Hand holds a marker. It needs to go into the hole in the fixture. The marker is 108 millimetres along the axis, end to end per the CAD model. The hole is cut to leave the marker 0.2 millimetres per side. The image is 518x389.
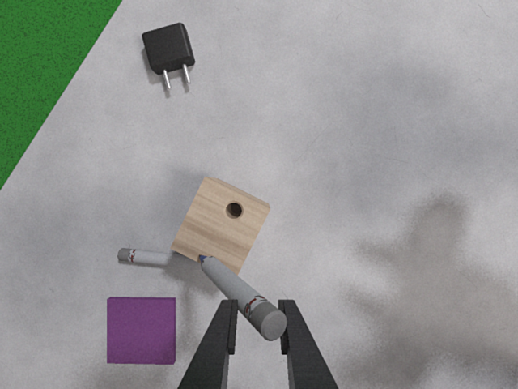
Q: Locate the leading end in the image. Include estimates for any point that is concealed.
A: (199, 255)

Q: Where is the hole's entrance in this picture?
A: (233, 210)

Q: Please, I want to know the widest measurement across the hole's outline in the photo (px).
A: 17 px

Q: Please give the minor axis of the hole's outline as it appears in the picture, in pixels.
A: 16 px

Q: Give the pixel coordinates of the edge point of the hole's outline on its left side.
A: (225, 210)

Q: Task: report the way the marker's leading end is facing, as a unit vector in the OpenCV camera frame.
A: [-0.46, -0.05, 0.88]

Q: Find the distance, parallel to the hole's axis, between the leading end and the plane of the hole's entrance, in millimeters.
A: Can't tell exactly when looking along the axis: roughly 0 to 5 mm. A side view would settle it.

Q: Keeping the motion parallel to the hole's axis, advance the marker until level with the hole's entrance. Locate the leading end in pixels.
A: (200, 254)

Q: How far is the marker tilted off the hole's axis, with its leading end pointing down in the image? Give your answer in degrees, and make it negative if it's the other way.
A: -2

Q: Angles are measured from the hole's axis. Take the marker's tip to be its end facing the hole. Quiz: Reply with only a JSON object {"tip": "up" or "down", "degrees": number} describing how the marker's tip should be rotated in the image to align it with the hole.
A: {"tip": "down", "degrees": 2}

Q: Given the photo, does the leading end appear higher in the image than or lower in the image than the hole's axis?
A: Lower

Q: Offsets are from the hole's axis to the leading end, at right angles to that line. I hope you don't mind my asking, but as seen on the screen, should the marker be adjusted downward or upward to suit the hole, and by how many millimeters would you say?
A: Upward, 33.0 mm

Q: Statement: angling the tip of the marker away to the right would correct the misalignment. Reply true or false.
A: true

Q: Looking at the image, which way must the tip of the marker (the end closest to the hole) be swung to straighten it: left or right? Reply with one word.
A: right
